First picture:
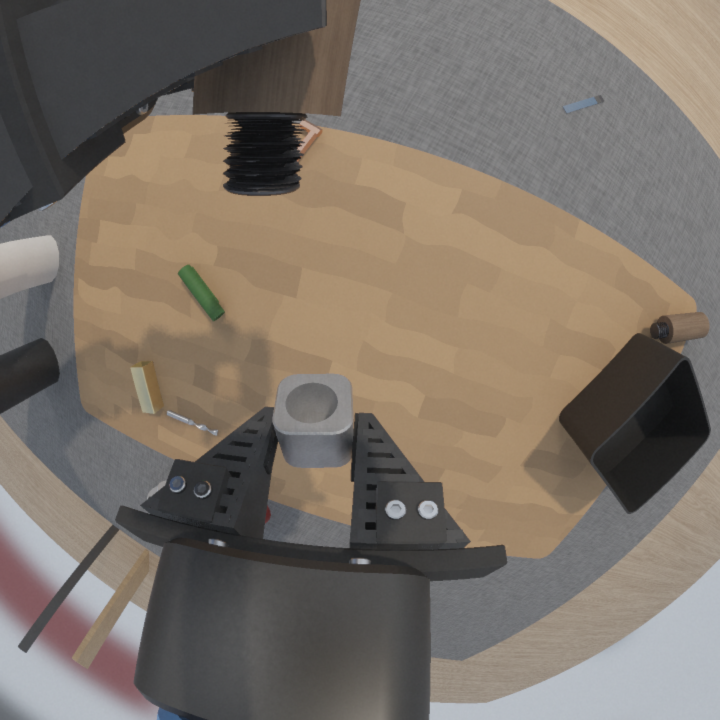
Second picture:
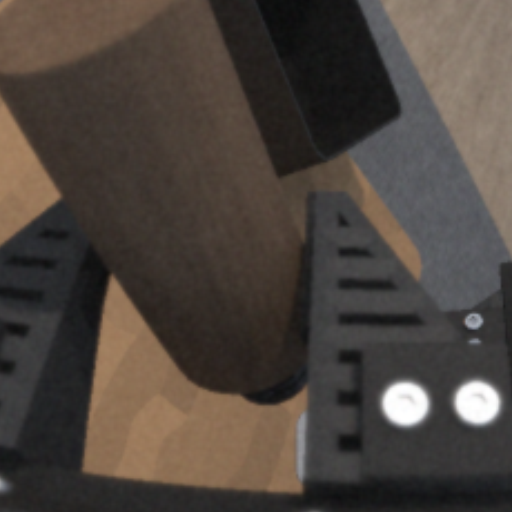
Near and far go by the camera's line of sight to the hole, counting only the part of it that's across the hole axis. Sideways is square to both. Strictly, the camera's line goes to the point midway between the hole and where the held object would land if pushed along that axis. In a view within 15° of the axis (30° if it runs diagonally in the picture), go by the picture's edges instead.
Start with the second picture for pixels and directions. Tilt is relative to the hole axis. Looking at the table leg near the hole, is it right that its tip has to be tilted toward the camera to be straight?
No

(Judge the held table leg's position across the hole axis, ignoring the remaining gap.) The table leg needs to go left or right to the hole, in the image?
Right

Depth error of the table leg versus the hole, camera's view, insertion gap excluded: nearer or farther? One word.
nearer

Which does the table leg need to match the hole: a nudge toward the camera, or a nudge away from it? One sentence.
It needs a nudge away from the camera.

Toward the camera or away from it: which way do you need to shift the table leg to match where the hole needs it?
Away
